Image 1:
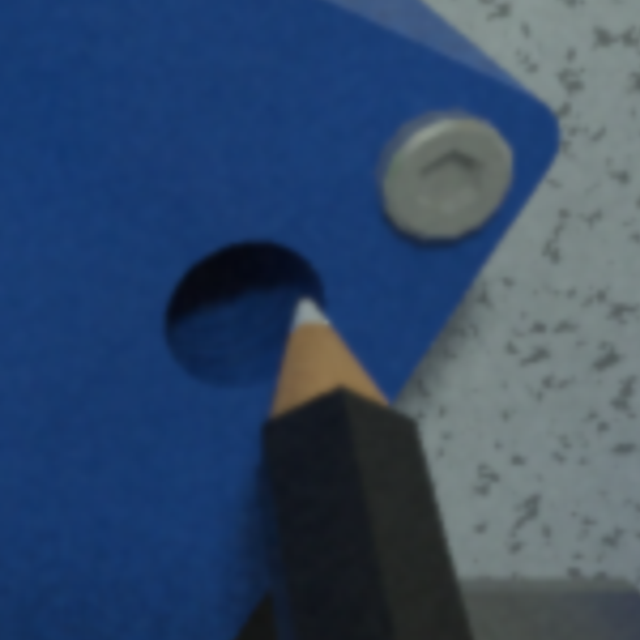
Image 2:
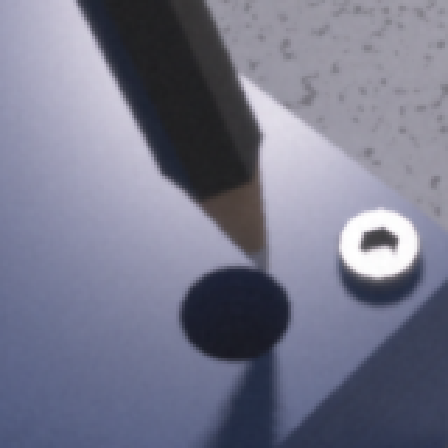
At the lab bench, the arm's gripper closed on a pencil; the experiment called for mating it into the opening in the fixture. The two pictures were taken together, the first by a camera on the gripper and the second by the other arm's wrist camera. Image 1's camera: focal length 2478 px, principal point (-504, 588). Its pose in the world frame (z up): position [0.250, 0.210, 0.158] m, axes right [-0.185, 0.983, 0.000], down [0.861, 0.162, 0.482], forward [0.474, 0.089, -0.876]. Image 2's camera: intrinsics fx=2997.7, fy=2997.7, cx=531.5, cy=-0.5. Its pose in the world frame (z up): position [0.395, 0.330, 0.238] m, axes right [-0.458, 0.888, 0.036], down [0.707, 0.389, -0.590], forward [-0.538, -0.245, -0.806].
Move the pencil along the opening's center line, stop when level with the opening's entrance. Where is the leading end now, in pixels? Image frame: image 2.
(266, 295)
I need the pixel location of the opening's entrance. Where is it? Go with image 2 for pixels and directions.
(235, 313)
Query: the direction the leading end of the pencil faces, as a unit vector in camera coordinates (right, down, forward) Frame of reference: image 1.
[0.18, -0.53, 0.83]
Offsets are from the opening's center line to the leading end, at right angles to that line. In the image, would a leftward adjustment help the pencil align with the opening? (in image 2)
Yes
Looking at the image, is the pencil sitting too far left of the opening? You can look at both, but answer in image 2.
No
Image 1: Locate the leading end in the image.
(305, 307)
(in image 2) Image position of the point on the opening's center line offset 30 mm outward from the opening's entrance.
(217, 101)
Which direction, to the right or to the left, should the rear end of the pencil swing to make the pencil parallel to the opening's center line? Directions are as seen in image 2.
right
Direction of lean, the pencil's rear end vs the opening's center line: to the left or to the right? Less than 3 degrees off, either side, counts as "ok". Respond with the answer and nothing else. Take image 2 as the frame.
left
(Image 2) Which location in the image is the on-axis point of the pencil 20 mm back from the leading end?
(201, 131)
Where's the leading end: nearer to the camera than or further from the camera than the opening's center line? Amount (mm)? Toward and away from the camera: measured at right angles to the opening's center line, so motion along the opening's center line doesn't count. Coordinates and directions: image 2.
1.4 mm further
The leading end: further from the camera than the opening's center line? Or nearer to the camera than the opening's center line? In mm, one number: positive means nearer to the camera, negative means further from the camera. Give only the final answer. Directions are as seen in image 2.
-1.4
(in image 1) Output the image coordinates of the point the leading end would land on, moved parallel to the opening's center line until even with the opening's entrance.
(283, 277)
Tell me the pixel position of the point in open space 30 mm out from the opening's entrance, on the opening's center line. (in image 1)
(420, 572)
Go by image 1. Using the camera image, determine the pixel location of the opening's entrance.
(244, 315)
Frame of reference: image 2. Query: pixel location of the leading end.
(264, 267)
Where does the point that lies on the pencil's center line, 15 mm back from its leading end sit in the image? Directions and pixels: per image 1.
(332, 442)
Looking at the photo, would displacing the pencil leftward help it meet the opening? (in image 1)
Yes
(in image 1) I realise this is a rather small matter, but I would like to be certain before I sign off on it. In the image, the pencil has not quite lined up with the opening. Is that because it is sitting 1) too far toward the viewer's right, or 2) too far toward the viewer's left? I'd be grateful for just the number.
1
